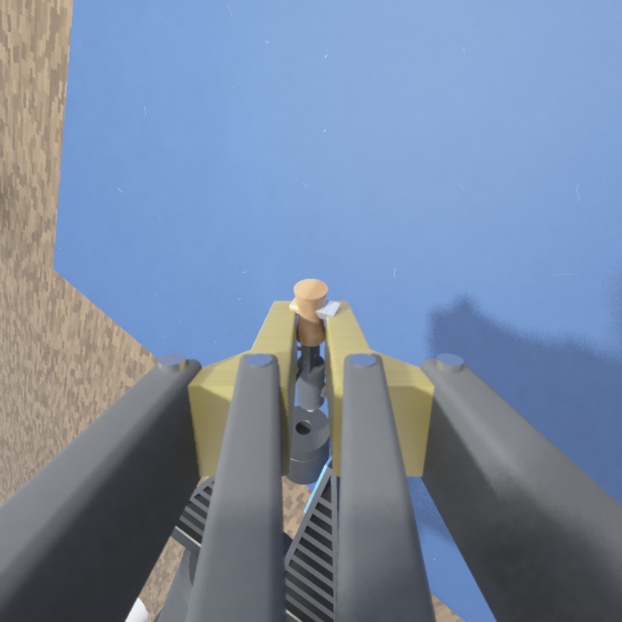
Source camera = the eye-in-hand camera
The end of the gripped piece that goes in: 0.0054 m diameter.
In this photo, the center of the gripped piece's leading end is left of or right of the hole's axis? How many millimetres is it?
Right, 2.6 mm

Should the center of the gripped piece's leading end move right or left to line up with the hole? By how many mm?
Left, 2.6 mm

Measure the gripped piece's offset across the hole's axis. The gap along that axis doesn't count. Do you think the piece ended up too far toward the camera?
Yes

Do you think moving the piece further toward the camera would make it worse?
Yes
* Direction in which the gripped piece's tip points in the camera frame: [0.00, 0.77, 0.64]
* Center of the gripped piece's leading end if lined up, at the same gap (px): (303, 405)
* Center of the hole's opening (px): (303, 427)
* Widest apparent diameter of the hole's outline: 16 px
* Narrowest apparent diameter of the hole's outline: 14 px
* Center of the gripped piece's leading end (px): (310, 408)
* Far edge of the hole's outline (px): (303, 420)
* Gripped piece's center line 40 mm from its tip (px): (310, 318)
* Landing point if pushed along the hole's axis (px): (310, 430)
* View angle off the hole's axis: 32.7°
